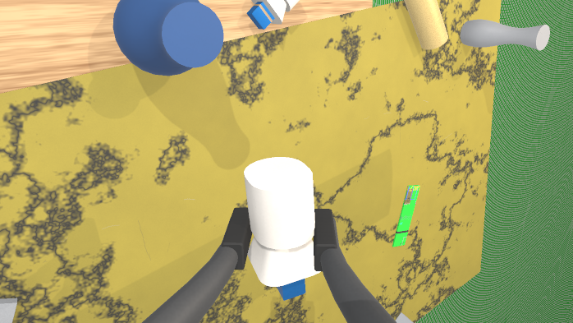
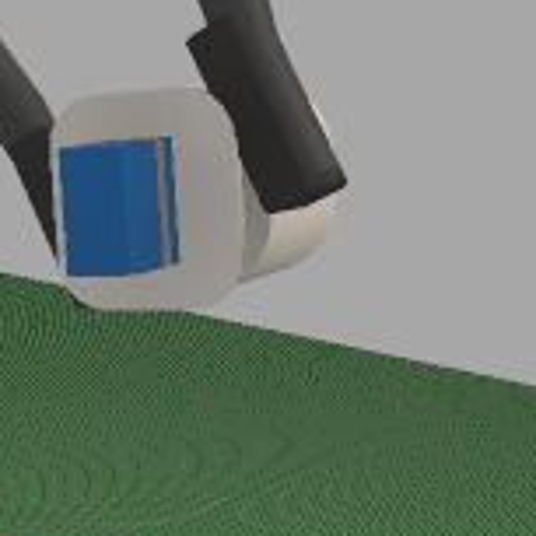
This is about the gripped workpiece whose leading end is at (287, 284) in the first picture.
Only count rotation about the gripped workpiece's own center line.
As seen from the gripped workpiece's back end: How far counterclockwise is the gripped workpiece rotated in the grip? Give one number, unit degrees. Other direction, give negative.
23

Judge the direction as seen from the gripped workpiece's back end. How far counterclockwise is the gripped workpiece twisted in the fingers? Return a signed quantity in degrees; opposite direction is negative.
23

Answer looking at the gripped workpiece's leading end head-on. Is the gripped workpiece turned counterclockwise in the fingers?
No
